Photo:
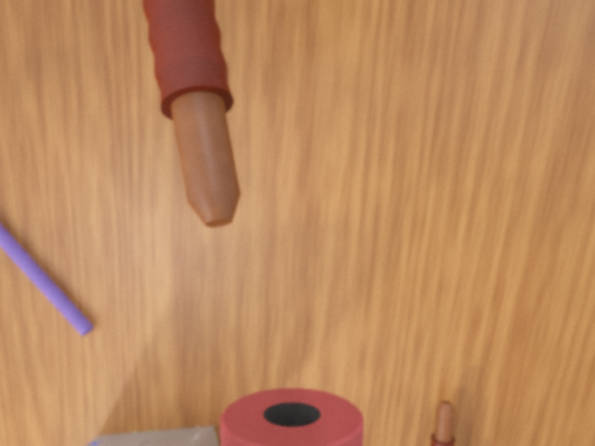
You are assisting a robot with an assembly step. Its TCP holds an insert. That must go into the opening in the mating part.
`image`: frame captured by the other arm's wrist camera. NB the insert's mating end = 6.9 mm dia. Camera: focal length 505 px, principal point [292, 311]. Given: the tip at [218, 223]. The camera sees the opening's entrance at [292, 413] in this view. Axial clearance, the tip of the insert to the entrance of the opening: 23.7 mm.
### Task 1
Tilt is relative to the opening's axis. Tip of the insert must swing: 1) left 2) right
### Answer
1

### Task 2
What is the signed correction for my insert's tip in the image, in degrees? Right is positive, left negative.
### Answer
-9°

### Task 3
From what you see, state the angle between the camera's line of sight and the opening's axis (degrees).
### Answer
65°

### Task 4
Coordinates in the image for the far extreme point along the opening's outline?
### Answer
[289, 402]

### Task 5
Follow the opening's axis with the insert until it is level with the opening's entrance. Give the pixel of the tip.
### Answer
[224, 394]

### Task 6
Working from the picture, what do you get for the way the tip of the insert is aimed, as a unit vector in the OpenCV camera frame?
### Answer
[0.19, 0.98, -0.08]

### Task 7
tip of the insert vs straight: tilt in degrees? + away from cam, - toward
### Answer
-19°

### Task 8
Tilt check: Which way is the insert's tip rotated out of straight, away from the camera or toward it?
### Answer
The tip is rotated 19° toward the camera.

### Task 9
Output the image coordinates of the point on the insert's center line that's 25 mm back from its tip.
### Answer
[185, 40]

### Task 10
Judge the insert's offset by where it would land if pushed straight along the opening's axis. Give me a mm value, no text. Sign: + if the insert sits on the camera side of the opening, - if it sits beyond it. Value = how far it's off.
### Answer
-7
